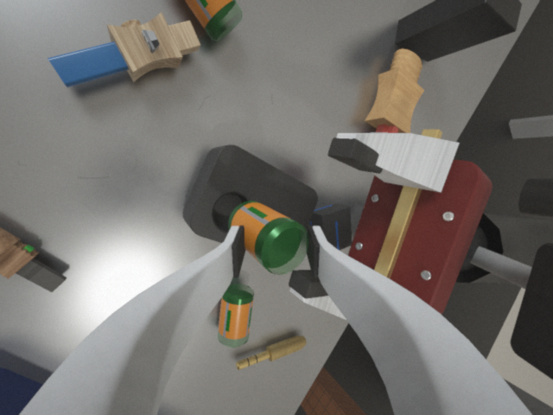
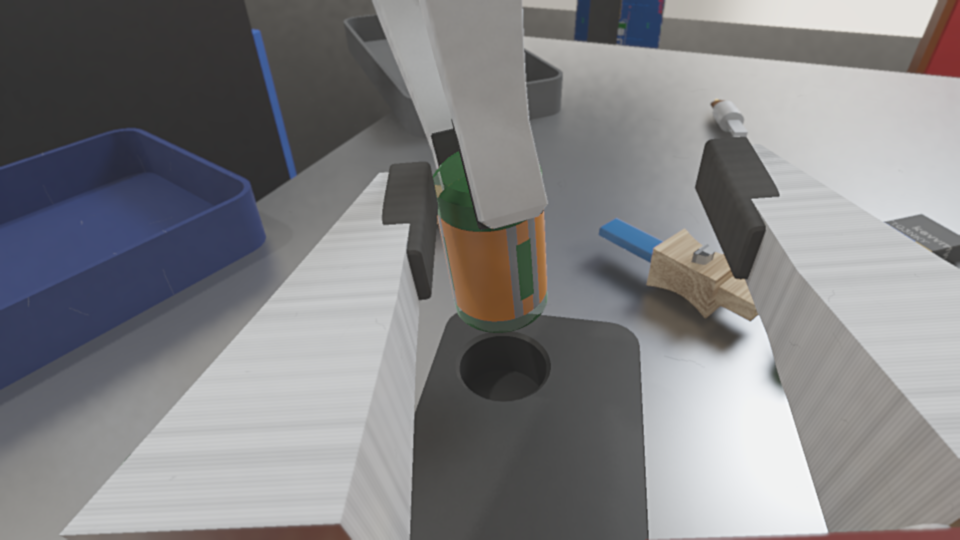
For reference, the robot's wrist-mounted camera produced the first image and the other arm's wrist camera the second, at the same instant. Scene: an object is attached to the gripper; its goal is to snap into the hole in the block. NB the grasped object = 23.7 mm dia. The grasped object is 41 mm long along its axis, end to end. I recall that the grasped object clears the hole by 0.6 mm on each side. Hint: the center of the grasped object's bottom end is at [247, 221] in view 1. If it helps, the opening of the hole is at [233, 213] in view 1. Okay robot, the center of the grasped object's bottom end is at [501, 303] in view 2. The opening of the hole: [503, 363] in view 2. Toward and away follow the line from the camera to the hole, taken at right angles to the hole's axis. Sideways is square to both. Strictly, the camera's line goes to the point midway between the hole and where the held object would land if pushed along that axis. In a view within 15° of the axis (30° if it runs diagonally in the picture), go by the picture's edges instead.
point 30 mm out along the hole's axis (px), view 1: [252, 223]
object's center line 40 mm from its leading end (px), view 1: [288, 250]
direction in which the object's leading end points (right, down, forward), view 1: [-0.51, -0.27, 0.81]
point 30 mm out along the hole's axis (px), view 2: [502, 281]
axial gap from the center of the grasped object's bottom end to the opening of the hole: 22.7 mm
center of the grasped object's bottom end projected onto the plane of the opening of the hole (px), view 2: [502, 364]
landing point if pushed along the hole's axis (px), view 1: [233, 213]

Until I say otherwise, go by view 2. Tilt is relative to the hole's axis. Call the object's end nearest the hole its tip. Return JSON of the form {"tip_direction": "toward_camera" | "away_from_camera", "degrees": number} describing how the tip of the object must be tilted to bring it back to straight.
{"tip_direction": "toward_camera", "degrees": 4}

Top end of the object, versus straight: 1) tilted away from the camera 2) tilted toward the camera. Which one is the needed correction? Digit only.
1
